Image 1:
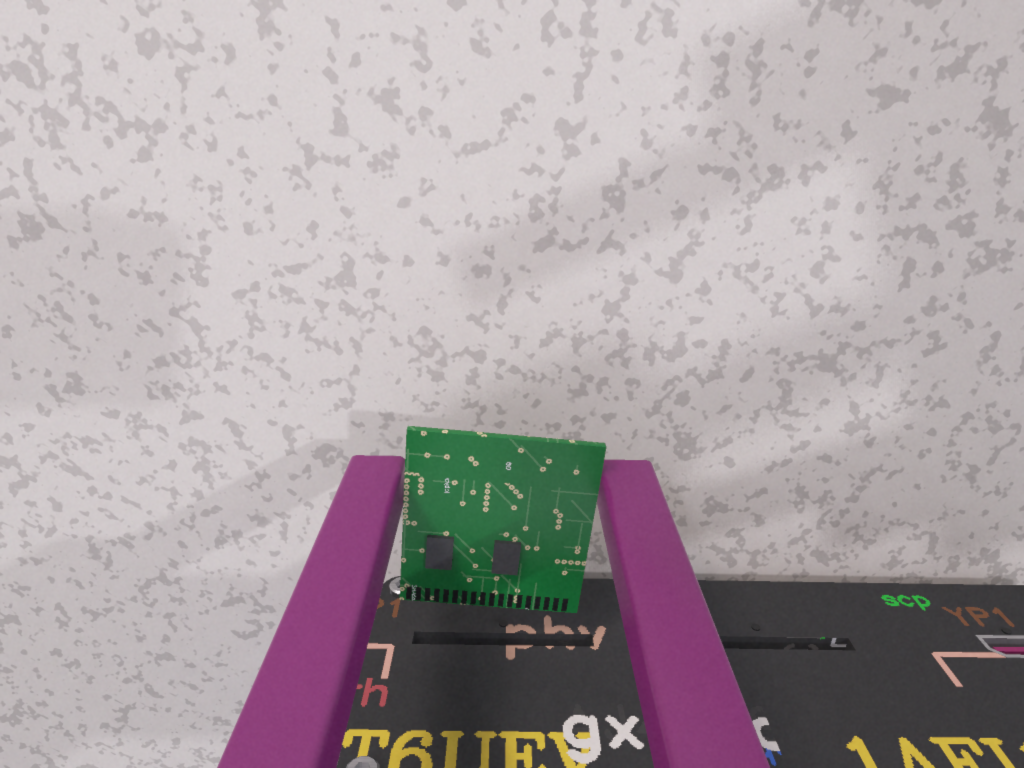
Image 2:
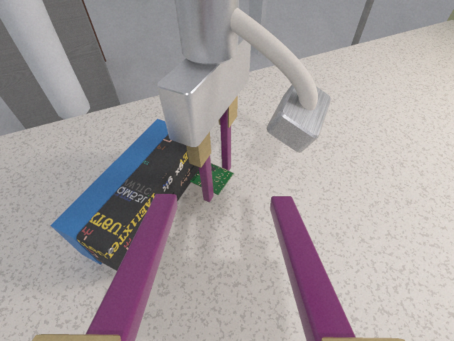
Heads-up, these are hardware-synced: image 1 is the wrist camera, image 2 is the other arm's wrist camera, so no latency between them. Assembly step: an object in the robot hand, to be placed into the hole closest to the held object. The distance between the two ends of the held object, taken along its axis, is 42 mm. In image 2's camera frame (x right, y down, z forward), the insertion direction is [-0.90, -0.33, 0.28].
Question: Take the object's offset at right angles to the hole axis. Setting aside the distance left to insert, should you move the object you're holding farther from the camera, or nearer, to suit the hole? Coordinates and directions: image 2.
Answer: Nearer
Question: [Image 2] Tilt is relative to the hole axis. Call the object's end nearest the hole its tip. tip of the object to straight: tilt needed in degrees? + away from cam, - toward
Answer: -2°
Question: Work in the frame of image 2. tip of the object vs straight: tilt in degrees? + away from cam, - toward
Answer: +2°
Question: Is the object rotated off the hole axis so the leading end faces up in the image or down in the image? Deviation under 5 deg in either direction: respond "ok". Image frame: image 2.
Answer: ok
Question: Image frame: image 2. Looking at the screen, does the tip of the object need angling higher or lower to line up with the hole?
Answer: Lower
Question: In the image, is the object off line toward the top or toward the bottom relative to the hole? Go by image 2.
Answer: Toward the top
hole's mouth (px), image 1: (503, 639)
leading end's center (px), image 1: (488, 604)
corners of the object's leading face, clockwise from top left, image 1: (400, 595), (575, 608), (576, 613), (399, 600)
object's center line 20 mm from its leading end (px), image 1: (496, 529)
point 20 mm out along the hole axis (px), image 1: (504, 568)
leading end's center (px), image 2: (198, 171)
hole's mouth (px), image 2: (190, 170)
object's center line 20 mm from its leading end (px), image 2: (211, 177)
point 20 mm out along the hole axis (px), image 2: (203, 175)
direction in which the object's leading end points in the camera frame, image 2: [-0.87, -0.38, 0.33]
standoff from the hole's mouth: 11.0 mm
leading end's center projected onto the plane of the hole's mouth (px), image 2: (191, 168)
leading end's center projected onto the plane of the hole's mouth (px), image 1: (488, 642)
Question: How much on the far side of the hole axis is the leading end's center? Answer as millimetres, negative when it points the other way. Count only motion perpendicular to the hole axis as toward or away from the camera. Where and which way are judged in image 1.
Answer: -1.2
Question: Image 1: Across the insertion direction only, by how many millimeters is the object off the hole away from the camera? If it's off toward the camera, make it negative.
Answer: -1.2 mm
